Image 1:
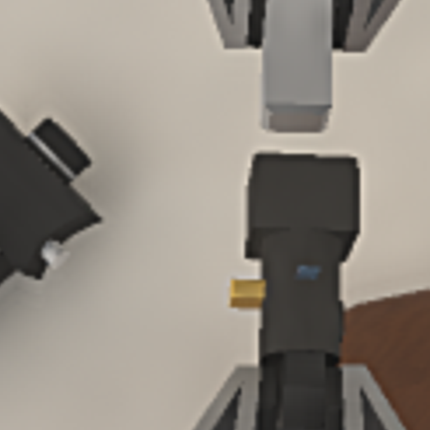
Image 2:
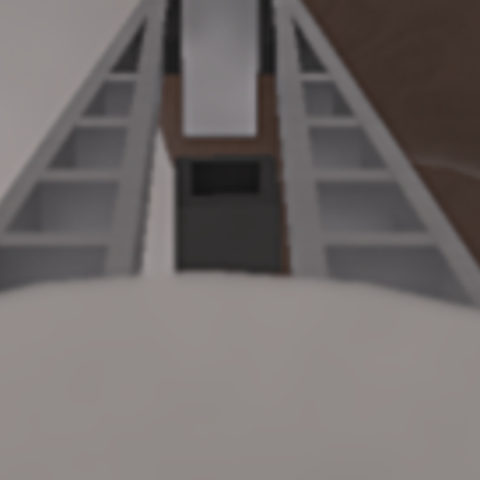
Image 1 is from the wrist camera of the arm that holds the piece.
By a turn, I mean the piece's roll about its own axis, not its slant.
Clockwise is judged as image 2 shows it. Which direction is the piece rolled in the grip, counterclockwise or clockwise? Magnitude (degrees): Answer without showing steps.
6.4° counterclockwise
